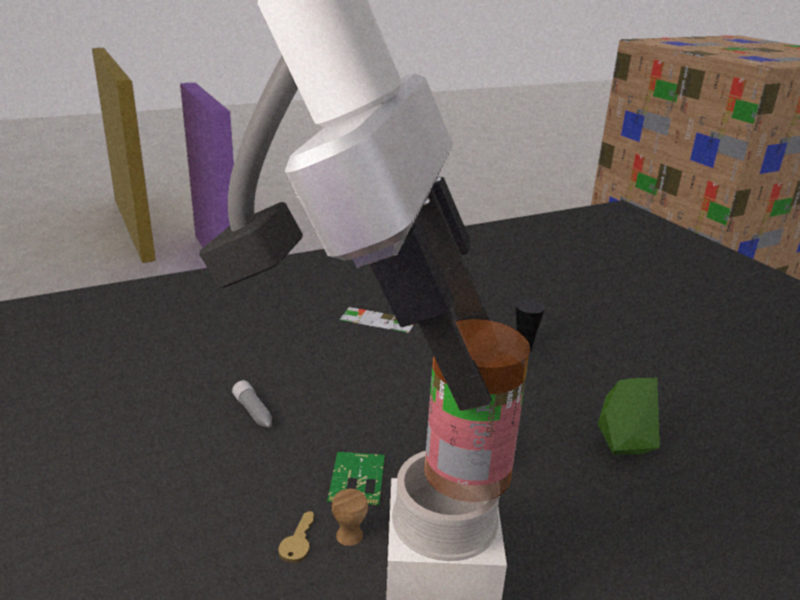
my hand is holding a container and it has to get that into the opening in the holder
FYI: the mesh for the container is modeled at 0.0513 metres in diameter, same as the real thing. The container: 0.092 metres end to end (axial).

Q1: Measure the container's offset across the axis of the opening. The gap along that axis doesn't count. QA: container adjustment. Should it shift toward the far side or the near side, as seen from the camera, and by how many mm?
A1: Far side, 5 mm
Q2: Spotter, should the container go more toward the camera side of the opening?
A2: No
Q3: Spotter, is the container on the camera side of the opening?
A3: Yes
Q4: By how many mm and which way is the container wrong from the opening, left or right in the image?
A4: 11 mm right
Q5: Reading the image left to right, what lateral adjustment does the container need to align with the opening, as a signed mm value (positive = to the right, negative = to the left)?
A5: -11 mm
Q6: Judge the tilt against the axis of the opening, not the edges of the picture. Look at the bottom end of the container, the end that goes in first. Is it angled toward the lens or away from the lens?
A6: toward
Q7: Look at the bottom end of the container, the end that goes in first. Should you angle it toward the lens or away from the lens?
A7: away
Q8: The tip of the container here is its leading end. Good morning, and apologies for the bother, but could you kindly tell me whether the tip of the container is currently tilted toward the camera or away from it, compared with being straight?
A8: Toward
